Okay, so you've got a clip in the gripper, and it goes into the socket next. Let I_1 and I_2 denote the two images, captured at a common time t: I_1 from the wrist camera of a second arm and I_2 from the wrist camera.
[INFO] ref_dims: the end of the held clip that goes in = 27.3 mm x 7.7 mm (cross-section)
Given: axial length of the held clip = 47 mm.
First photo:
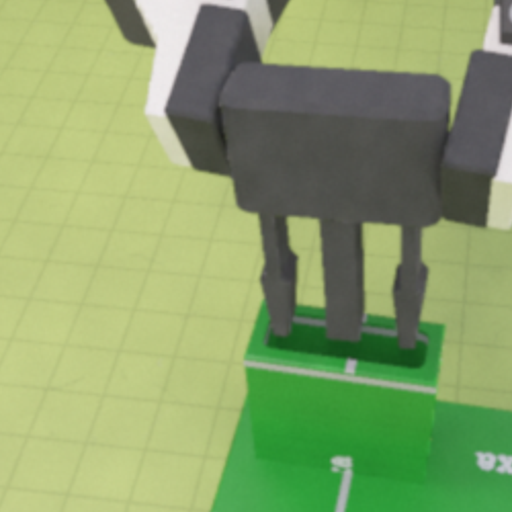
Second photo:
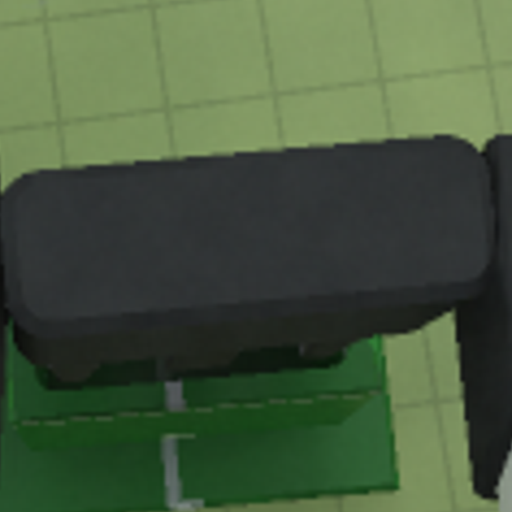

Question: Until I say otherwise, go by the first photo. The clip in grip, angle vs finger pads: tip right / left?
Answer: right
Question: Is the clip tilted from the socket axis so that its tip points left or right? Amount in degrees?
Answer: 2° right
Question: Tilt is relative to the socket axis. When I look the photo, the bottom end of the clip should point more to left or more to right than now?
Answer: left
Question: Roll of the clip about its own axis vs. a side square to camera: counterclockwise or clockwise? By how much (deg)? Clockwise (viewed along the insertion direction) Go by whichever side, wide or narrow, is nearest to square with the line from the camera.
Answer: 11° clockwise
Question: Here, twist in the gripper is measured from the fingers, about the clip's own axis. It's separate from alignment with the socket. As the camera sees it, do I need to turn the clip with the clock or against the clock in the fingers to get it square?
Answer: with
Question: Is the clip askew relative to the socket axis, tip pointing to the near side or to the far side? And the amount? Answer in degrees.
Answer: 2° to the near side
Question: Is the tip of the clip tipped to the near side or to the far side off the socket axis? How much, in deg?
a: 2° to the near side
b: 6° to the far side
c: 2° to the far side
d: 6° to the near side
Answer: a
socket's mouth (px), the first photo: (346, 339)
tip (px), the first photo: (346, 325)
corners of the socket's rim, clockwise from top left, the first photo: (272, 309), (430, 331), (423, 370), (260, 347)
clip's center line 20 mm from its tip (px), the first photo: (342, 238)
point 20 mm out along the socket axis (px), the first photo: (347, 257)
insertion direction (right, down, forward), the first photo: [0.00, 0.62, 0.78]
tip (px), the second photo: (190, 327)
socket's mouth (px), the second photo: (189, 330)
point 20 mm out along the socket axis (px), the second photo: (197, 293)
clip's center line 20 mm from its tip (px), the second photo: (211, 295)
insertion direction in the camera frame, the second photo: [0.00, 0.18, 0.98]
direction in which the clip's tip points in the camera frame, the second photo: [-0.05, 0.16, 0.99]
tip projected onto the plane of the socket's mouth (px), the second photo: (189, 332)
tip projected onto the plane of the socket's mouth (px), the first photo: (346, 338)
